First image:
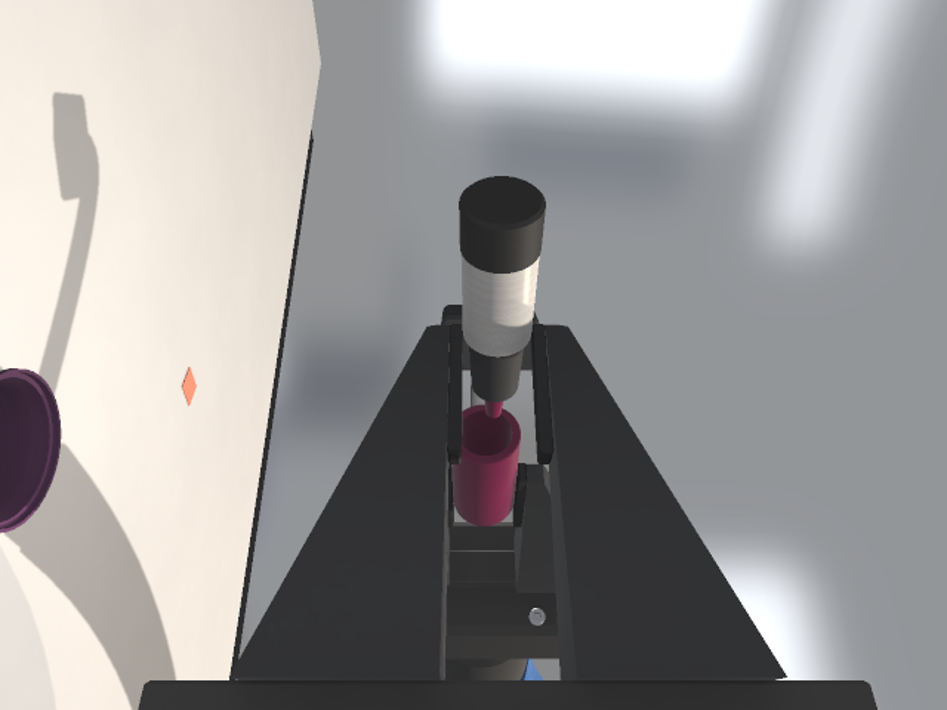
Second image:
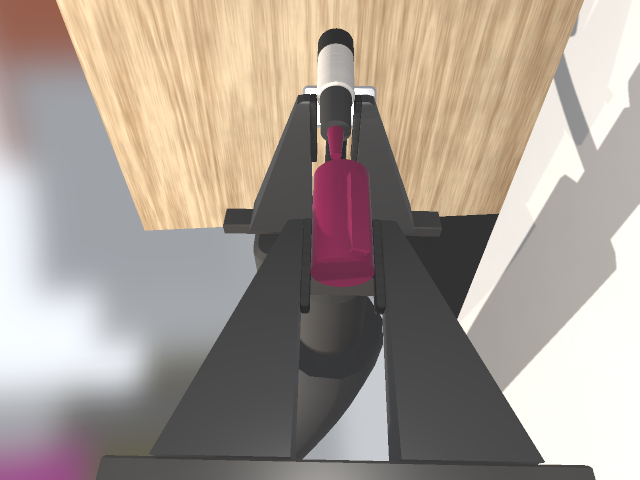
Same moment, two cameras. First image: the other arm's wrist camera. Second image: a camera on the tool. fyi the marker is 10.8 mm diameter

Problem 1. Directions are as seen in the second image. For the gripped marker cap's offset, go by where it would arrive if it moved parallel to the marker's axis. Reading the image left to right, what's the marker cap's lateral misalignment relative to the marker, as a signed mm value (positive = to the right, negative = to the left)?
+1.7 mm

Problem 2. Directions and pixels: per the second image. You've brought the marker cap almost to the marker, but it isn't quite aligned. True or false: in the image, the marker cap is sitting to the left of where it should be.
False
